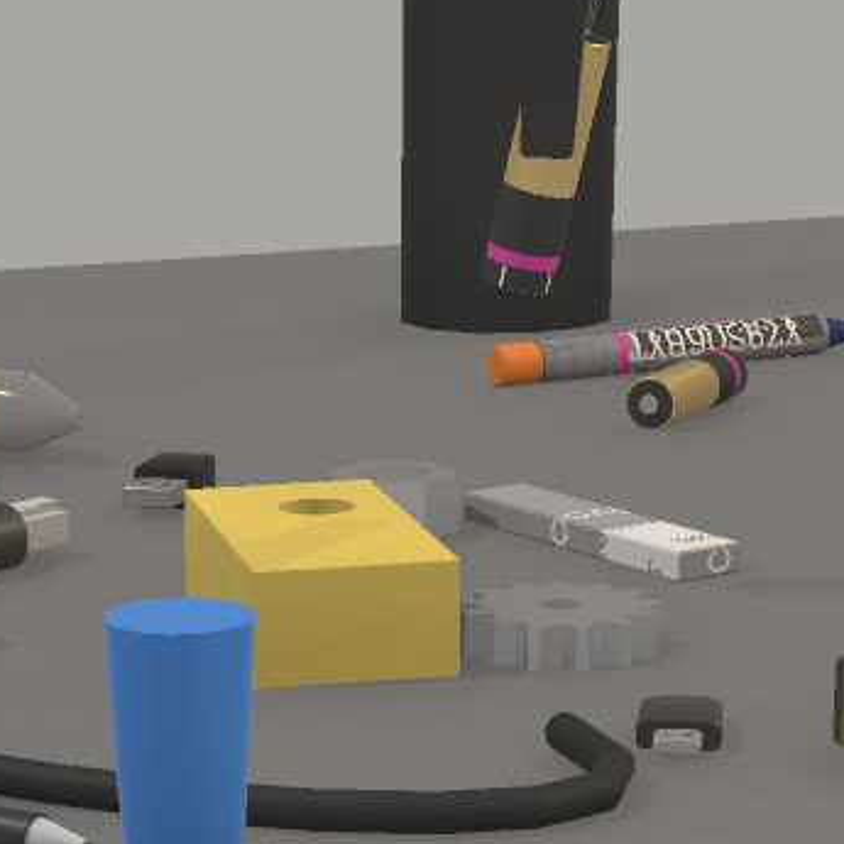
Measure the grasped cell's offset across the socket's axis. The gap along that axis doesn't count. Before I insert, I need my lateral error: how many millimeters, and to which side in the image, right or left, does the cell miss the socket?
39.6 mm, right
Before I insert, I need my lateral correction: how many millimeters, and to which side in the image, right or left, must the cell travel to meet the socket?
39.6 mm, left
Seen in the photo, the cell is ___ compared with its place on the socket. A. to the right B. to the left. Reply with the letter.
A
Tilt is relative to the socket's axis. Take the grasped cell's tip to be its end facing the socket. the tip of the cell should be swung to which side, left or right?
right
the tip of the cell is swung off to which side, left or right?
left
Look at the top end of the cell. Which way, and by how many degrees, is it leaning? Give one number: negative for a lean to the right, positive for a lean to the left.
-12°
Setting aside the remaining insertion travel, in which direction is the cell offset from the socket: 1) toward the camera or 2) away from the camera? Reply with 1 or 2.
2
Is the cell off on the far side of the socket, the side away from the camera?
Yes
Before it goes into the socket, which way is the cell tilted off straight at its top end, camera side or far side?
Camera side
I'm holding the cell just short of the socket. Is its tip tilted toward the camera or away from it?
Away from the camera.
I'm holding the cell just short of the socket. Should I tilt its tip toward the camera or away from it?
Toward the camera.
